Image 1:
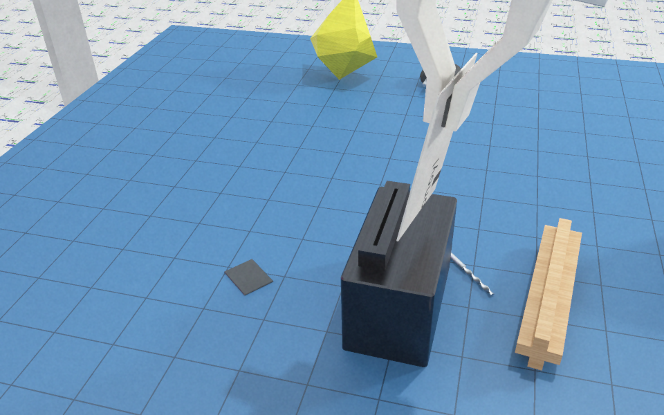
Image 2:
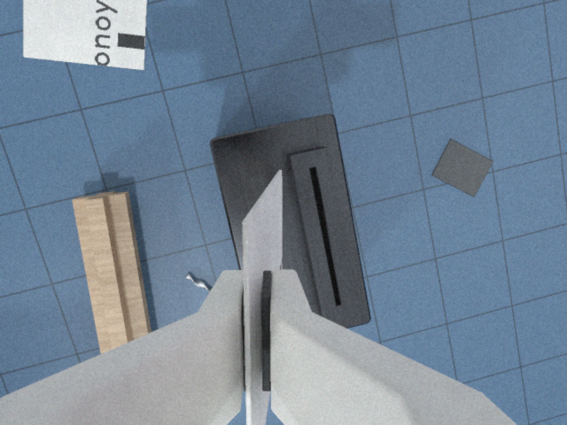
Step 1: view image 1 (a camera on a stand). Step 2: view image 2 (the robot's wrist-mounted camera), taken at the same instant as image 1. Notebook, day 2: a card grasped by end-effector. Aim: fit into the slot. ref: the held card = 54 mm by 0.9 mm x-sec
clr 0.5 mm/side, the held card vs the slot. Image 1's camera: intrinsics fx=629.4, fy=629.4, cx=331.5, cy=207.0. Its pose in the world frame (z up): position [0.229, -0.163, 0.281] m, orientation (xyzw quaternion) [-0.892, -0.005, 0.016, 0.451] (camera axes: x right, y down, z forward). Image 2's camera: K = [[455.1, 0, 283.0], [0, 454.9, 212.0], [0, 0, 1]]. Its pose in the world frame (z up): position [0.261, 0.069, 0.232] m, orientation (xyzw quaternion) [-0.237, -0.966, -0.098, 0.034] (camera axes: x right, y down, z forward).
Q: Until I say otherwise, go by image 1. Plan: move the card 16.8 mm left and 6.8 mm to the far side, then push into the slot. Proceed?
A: Not yet. Swing the card's back end 10° left and 3° to the far side, pivoting on its tip. Twist it 11° counterclockwise, as seen from its back end. Then make that move, and push it straight in.
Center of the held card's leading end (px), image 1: (416, 213)
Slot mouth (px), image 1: (386, 214)
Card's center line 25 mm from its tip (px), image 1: (427, 177)
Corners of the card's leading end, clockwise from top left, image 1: (432, 190), (434, 190), (398, 240), (397, 239)
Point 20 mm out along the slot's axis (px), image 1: (387, 185)
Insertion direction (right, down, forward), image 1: [0.02, 0.81, 0.59]
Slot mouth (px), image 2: (326, 239)
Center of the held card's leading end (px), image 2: (281, 244)
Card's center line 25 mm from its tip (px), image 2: (275, 265)
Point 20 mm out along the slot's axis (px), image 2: (338, 252)
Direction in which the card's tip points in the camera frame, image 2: [0.06, -0.19, 0.98]
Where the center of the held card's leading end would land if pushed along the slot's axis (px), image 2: (279, 240)
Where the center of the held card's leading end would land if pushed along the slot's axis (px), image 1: (416, 223)
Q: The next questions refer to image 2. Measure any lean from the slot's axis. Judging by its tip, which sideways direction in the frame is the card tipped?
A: Right
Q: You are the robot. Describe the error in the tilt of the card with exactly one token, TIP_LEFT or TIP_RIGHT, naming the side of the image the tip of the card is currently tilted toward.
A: TIP_RIGHT
